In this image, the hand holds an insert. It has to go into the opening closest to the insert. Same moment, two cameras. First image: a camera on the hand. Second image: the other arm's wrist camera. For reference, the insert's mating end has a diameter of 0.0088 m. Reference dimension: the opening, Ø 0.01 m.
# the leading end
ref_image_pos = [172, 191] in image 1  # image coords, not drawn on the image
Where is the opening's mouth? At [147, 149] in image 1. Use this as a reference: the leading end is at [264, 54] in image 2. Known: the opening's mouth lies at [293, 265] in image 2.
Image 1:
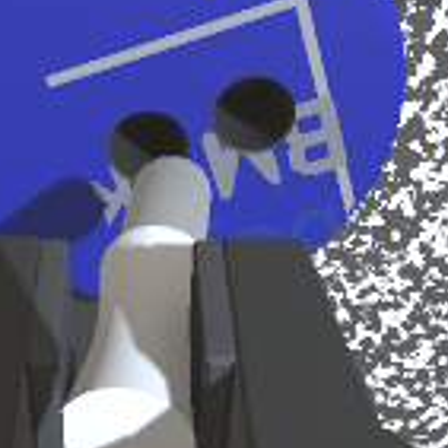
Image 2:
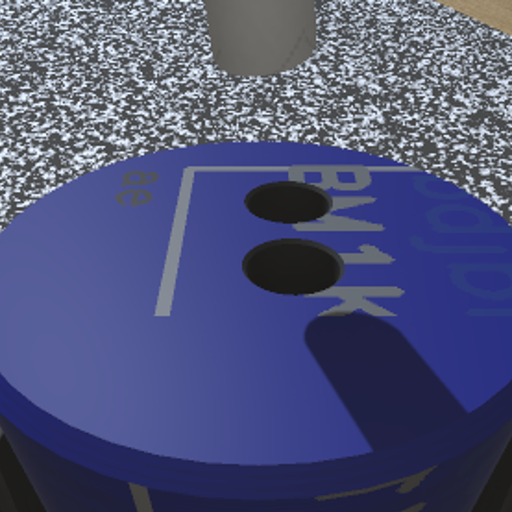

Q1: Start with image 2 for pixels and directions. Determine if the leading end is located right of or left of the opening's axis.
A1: Left
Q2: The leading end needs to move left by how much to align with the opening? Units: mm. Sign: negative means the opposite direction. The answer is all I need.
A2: -3
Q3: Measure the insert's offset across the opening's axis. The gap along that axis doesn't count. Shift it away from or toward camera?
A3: Toward
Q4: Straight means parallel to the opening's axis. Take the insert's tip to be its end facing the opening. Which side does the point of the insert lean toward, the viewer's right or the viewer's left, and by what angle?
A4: The viewer's right, 6°
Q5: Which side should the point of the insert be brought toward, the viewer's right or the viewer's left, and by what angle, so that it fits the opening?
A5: The viewer's left, 6°
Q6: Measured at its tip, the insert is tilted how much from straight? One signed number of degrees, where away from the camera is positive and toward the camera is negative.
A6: +5°
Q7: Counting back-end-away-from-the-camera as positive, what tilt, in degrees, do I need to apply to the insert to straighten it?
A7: 5 degrees
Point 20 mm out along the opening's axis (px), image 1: [150, 234]
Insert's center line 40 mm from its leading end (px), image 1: [127, 422]
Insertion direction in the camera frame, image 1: [-0.01, -0.62, 0.79]
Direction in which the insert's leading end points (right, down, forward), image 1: [0.11, -0.55, 0.83]
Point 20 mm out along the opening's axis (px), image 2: [305, 32]
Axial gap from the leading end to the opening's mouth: 18 mm
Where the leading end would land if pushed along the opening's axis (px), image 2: [263, 246]
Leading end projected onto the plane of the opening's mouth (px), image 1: [167, 119]
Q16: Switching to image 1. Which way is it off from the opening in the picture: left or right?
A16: Right
